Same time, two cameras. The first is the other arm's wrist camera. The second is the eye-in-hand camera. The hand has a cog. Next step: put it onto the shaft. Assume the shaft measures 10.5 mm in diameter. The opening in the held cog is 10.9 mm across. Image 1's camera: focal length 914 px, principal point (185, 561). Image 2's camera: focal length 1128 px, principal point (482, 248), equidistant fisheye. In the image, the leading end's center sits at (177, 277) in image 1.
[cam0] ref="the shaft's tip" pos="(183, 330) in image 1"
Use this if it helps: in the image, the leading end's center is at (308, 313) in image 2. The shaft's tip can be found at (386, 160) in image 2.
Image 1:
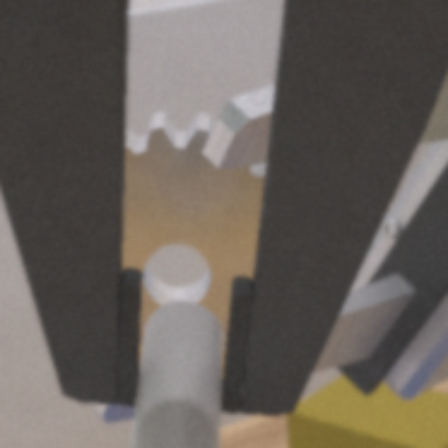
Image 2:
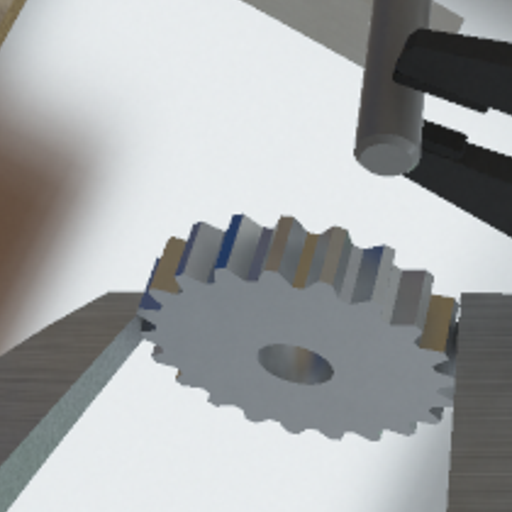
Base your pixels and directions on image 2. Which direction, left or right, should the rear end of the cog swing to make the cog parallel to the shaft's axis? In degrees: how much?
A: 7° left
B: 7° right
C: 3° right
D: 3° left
B
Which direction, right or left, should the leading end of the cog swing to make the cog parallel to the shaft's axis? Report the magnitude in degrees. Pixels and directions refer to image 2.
Left, 7°
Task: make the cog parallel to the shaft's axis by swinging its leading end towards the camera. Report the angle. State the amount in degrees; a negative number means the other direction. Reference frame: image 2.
+1
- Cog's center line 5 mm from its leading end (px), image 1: (177, 264)
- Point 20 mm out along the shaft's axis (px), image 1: (189, 255)
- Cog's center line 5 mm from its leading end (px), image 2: (300, 343)
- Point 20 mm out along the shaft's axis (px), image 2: (375, 268)
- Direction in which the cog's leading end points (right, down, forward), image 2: [0.15, -0.80, 0.58]
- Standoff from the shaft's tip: 28.7 mm
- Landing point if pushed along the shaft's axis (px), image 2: (329, 154)
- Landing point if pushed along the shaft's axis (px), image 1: (168, 383)
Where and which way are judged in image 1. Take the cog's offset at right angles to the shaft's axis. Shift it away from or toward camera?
Toward
